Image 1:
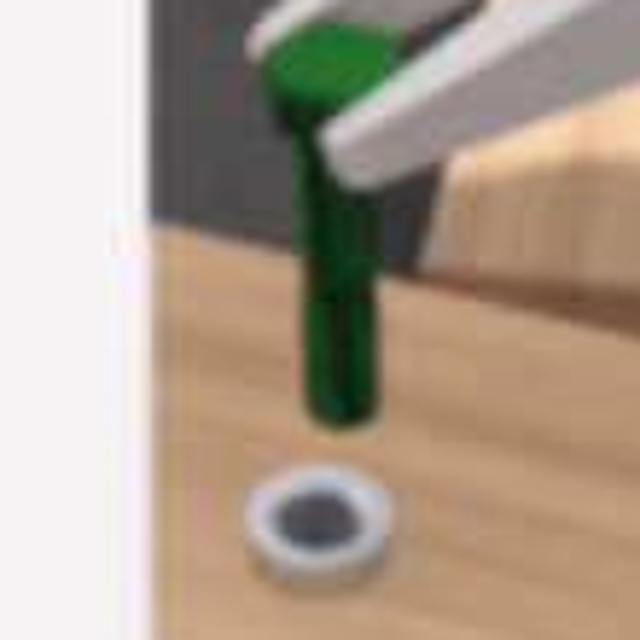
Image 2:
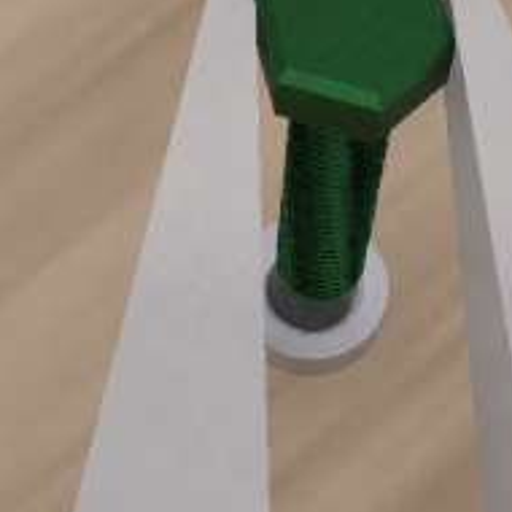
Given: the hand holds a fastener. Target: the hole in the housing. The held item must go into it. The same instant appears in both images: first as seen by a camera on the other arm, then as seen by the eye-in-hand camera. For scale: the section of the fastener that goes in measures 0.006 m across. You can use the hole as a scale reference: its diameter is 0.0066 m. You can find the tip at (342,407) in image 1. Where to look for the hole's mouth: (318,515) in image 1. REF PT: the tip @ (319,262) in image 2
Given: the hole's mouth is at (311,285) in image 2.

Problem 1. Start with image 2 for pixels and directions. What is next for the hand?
Move the fastener 2.3 mm to the far side. Then guide it straight in.
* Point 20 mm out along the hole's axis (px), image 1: (311,318)
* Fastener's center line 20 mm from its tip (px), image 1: (336,203)
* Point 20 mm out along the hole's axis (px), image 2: (327,168)
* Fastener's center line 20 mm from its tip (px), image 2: (338,130)
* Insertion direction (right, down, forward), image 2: [-0.04, 0.46, 0.89]
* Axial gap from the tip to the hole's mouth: 10.2 mm
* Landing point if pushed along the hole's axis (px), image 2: (312,315)
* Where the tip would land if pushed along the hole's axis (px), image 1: (345,506)
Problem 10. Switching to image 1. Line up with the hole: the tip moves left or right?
Left
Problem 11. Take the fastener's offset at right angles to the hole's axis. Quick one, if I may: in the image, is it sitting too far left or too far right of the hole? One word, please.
right
